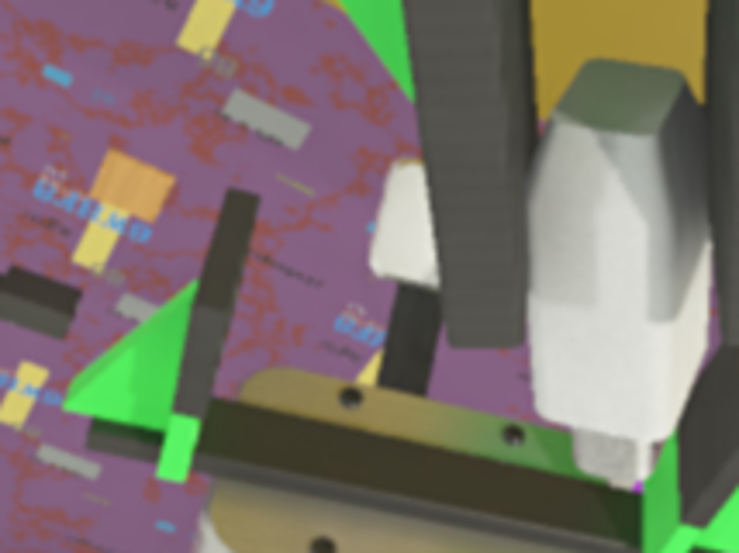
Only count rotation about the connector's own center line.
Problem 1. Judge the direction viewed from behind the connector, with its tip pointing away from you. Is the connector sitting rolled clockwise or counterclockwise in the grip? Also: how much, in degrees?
18° clockwise
